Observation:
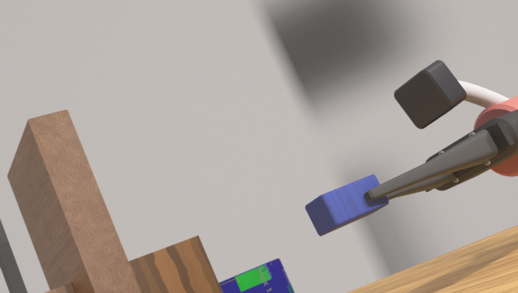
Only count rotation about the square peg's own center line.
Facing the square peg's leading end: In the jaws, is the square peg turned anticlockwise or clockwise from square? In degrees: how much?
Anticlockwise, 0.4°
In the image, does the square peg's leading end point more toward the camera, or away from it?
Toward
